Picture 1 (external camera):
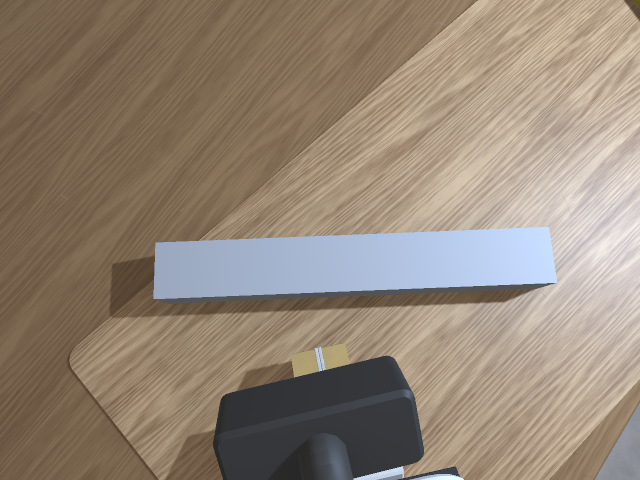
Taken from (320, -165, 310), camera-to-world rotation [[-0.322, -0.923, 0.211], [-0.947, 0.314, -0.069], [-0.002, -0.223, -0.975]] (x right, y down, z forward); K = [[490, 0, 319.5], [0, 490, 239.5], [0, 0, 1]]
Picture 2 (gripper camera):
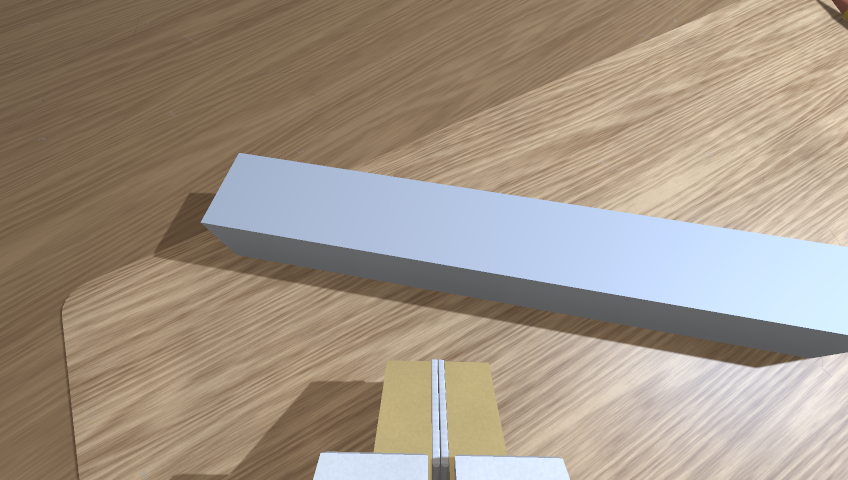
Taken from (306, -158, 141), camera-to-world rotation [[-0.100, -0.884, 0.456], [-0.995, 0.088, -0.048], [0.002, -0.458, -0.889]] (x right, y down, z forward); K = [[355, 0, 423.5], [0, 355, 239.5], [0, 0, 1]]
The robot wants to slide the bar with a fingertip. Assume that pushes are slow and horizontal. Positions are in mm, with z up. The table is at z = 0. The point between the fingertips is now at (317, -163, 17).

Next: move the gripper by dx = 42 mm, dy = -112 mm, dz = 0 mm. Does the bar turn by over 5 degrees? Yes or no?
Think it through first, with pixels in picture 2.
The push goes from (436, 384) to (707, 239).
In picture 2, it goes mostly right.
The center of mass is at (515, 252). Projected to the push's height, it's at (517, 248).
The push's line passes below the center of mass.
Pushing right, below the center of mass, turns it counterclockwise.
Answer: Yes

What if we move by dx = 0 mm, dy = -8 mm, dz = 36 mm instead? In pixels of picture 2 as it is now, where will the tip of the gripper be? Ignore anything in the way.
(478, 365)

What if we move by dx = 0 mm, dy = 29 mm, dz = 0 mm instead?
(346, 394)
